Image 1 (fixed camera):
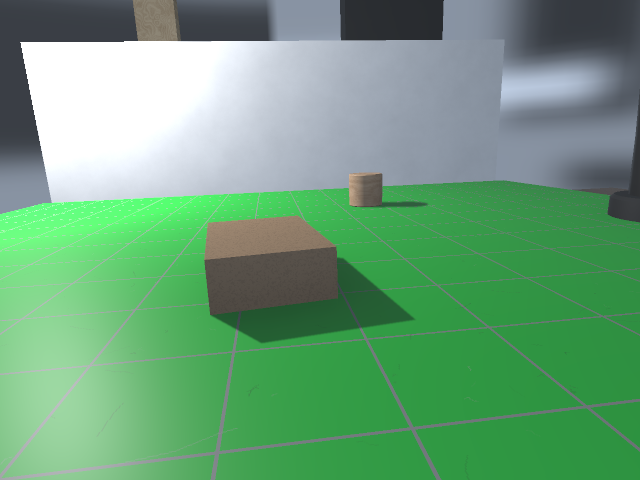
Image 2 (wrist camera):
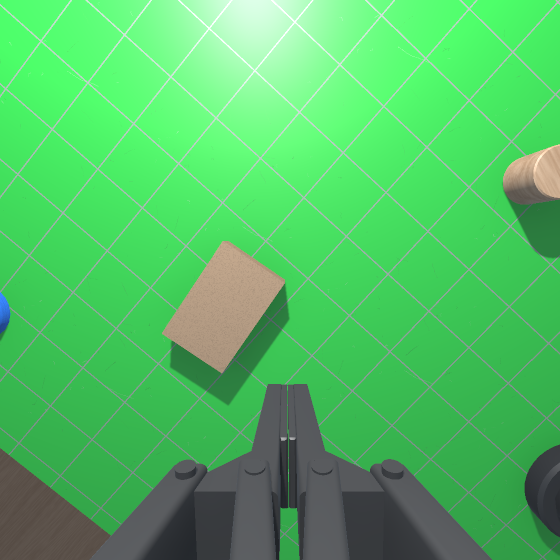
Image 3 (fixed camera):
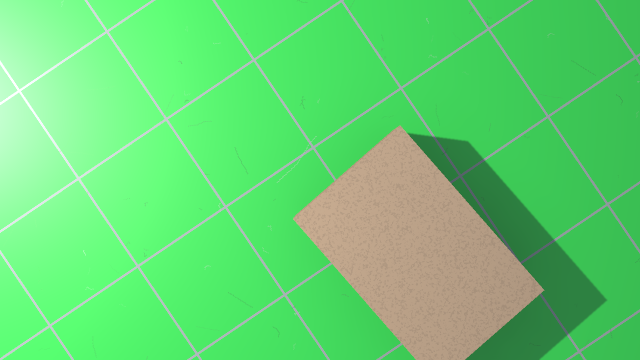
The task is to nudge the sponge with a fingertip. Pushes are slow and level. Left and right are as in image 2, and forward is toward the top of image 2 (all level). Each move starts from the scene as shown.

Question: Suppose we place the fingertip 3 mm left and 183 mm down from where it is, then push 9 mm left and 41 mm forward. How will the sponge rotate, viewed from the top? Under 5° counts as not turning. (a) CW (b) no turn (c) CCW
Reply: c

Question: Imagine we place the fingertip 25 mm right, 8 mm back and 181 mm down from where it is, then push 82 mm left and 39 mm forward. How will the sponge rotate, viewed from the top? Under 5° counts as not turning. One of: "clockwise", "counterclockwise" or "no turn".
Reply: counterclockwise

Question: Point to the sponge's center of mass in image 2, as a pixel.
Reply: [225, 305]
